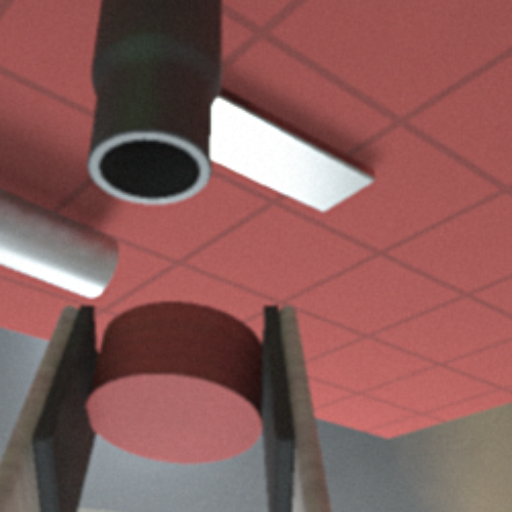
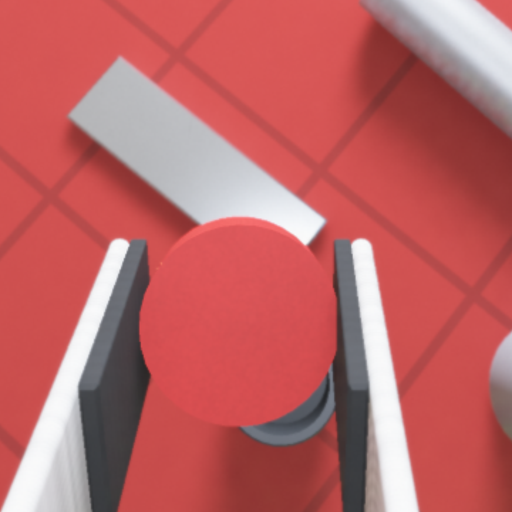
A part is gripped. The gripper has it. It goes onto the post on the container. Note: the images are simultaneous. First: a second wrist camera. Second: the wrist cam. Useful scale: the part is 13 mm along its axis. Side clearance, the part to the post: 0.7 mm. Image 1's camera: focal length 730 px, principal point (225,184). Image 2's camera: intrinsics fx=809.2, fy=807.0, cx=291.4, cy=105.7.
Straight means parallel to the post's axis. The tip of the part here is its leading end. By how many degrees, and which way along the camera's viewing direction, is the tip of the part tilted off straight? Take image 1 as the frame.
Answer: 11° away from the camera
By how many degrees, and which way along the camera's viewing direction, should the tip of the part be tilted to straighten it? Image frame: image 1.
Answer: 11° toward the camera
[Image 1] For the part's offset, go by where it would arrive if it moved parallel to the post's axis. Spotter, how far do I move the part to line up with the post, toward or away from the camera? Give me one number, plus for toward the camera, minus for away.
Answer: +13.4 mm
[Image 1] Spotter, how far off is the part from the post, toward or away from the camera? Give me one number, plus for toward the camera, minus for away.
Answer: -13.4 mm
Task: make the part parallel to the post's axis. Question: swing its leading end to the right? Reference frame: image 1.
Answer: No
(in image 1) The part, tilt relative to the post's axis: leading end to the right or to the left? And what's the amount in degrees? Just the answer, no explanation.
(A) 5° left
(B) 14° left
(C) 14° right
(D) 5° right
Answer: D
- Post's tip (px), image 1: (149,170)
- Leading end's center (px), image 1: (183,350)
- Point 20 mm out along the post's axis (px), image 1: (142,273)
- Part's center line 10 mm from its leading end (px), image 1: (175,404)
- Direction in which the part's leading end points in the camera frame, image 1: [0.07, -0.69, 0.72]
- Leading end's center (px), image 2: (239,305)
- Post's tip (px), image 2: (281,383)
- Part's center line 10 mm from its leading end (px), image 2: (240,320)
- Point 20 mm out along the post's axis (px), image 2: (279,396)
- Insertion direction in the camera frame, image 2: [0.00, 0.23, 0.97]
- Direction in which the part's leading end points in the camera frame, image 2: [-0.07, 0.04, 1.00]
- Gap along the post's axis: 27.0 mm
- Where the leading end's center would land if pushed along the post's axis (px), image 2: (248,304)
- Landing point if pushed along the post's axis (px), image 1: (188,214)
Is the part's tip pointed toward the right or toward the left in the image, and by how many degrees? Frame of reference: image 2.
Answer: Toward the left, 4°
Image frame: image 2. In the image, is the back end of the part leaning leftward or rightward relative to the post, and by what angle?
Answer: Rightward, 4°
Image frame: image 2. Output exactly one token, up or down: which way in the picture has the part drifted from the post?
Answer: up
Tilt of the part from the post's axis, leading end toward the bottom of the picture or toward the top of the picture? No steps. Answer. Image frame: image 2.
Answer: Up
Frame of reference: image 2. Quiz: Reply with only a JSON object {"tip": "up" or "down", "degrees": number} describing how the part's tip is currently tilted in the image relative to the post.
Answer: {"tip": "up", "degrees": 11}
